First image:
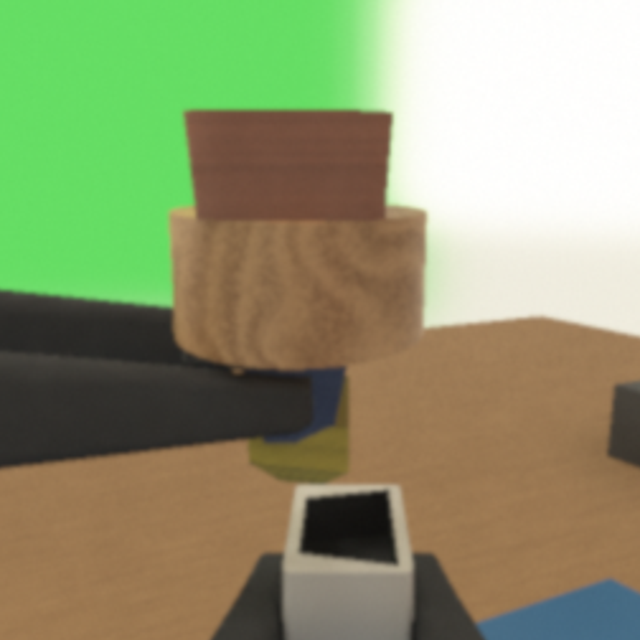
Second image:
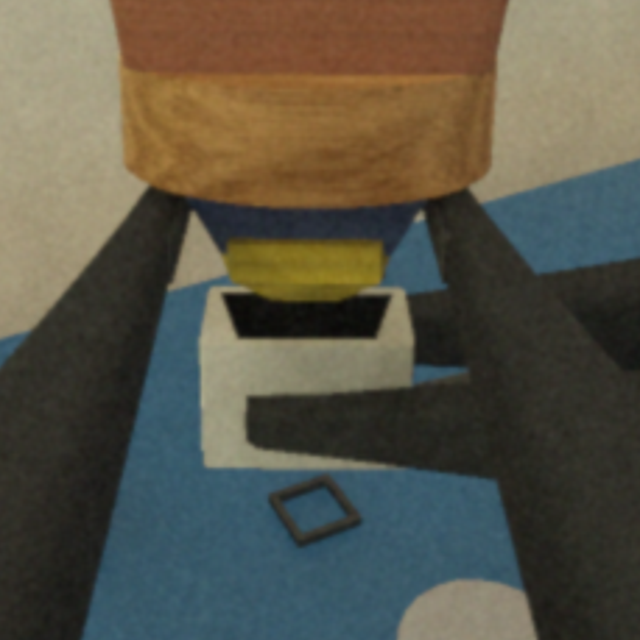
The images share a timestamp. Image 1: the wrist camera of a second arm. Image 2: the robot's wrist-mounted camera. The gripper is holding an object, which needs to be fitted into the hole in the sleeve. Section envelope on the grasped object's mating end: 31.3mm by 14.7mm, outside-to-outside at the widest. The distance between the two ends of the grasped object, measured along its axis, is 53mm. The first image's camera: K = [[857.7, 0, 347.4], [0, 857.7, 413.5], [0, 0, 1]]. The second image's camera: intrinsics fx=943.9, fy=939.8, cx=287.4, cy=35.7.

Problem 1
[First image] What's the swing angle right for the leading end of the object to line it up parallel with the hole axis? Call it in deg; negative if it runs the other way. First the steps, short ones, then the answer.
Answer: Leading end at (303, 469)
50 mm back along its center line: (299, 144)
If it were straight, that would be at (298, 144)
The difference has a component of 1.8 px right
At about 6.91 px/mm, that's 1.8 / 6.91 = 0.3 mm
Its back end leans asin(0.3 / 50) = 0° that way
So: 0
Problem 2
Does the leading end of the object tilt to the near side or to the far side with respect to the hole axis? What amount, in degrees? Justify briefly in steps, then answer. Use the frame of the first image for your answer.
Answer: If it were straight, the object would be seen about 71° from end-on
It's seen about 70° from end-on
Its back end leans 71 - 70 = 1° to the near side, so its leading end points to the far side
So: far side, 1°
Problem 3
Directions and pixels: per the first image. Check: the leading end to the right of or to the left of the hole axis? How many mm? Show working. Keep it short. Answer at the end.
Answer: Leading end at (303, 469), hole at (347, 523)
Gap along the axis ≈ 9.2 mm
Pushed straight in, it lands at (303, 522)
Its miss has a component of 44.1 px left
Scale that way ≈ 6.11 px/mm
Offset = 44.1 / 6.11 = 7.2 mm
So: left, 7.2 mm
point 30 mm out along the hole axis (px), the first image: (347, 342)
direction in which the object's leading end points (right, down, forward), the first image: [-0.01, 0.96, 0.28]
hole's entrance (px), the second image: (306, 314)
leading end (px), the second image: (305, 289)
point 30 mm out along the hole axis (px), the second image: (306, 155)
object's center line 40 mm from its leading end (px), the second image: (307, 57)
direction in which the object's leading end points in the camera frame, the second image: [0.00, 0.97, 0.26]
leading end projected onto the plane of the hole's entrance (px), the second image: (305, 338)
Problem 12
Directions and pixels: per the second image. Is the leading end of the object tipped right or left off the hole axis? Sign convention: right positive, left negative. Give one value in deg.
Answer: 0
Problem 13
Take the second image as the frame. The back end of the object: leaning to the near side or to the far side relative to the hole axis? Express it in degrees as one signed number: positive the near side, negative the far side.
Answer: 0
